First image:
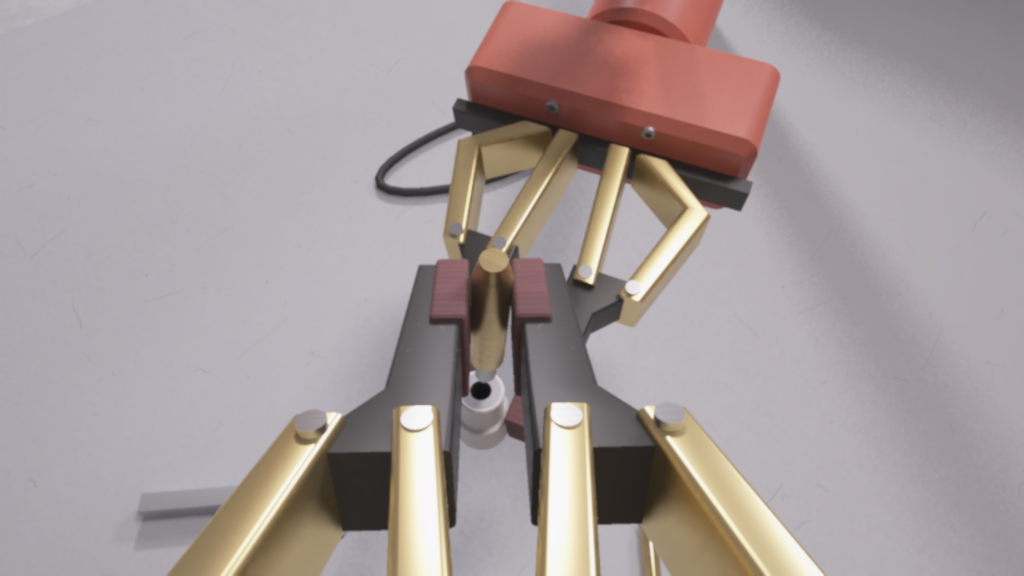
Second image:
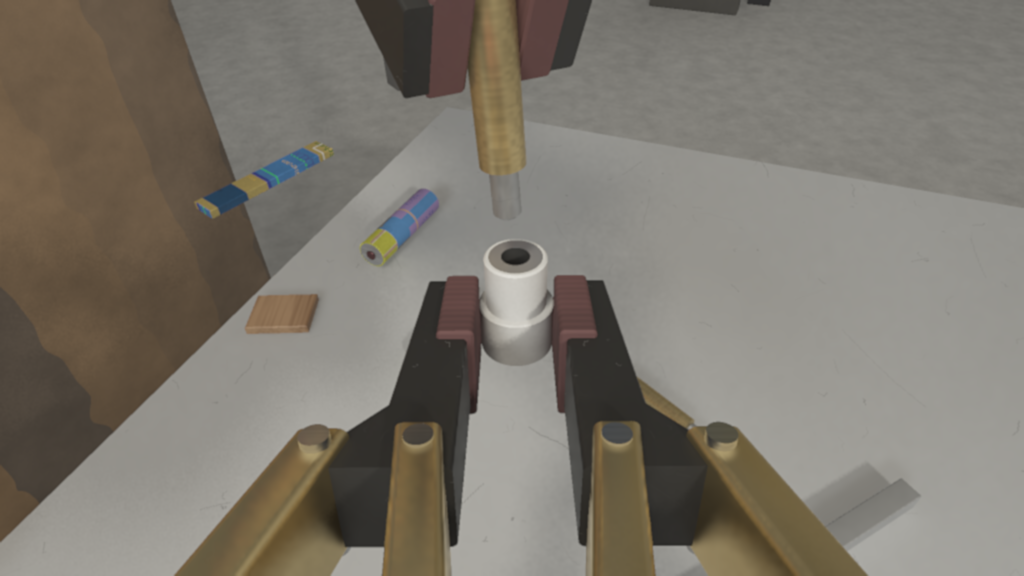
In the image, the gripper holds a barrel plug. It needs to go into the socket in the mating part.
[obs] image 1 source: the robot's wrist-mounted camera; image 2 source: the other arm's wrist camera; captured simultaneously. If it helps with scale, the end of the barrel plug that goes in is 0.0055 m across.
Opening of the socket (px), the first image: (480, 390)
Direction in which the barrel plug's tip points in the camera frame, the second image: [0.08, 0.78, 0.62]
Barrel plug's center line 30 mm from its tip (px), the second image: (493, 59)
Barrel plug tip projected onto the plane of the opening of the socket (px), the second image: (508, 257)
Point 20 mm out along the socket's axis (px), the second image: (514, 169)

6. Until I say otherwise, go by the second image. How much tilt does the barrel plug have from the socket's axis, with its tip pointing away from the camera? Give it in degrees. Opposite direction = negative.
-1
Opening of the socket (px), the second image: (515, 256)
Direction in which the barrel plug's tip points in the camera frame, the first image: [-0.07, 0.53, 0.85]
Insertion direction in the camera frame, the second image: [0.02, 0.77, 0.64]
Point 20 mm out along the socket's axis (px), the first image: (479, 355)
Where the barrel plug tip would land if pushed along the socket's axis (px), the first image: (486, 391)

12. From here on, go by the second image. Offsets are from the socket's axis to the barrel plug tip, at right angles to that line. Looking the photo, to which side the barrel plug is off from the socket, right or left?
Left

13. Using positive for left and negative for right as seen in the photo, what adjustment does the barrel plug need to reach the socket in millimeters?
-1.4 mm
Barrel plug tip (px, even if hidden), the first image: (485, 374)

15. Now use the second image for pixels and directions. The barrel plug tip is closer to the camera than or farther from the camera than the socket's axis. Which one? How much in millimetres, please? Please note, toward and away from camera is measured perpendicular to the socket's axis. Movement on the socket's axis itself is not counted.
Closer, 0.3 mm
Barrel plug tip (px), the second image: (507, 215)
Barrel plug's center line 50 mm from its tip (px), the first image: (493, 268)
